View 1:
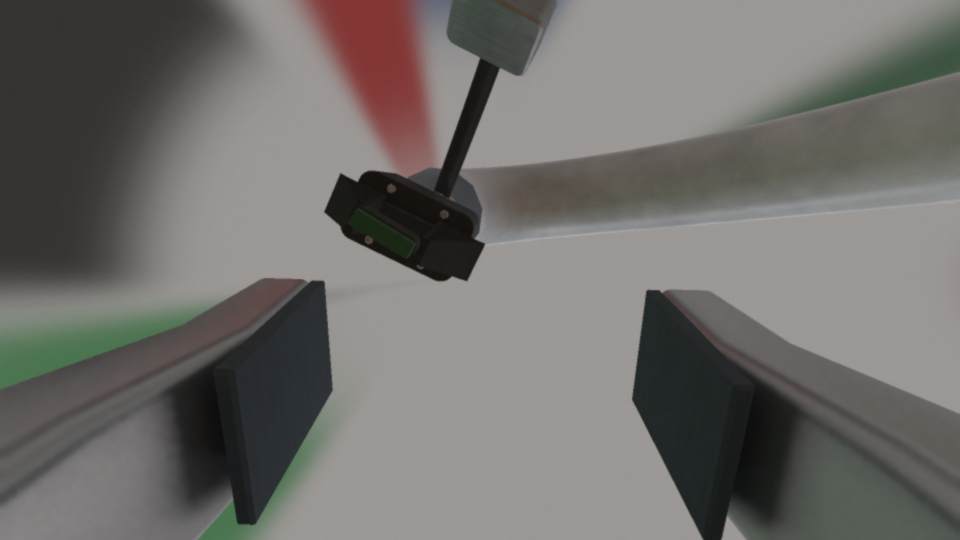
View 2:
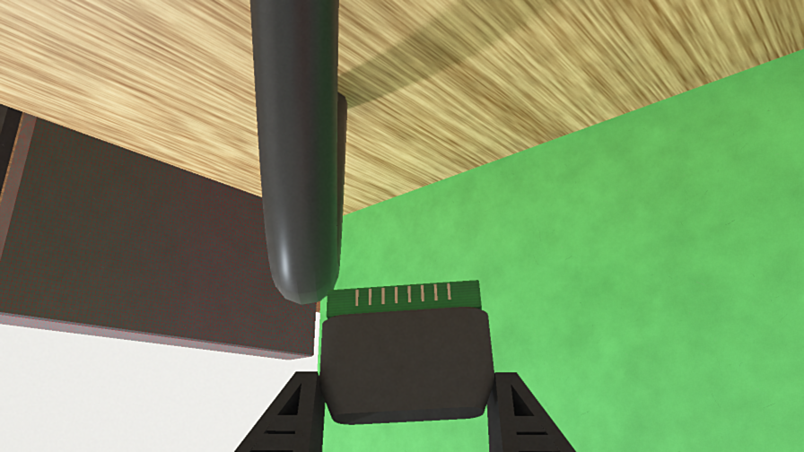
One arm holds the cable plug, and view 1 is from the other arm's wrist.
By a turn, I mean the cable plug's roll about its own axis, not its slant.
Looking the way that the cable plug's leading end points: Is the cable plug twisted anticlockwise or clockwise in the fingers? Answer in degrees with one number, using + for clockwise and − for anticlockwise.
-6
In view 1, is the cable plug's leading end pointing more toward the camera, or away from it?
Toward
